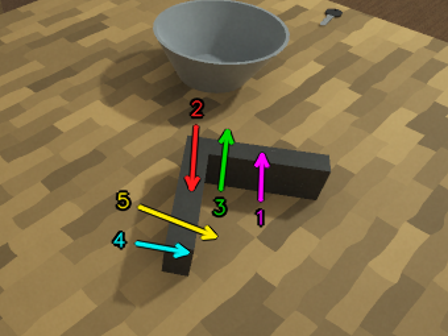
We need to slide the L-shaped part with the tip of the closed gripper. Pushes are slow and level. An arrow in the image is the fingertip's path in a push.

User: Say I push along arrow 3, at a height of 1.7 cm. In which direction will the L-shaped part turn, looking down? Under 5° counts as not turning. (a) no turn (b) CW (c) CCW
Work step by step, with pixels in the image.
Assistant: The push goes from (220, 189) to (227, 131).
In the image, it goes mostly up.
The center of mass is at (222, 186).
The push's line passes through the center of mass.
Pushing up, through the center of mass, slides it with almost no turn.
Answer: a
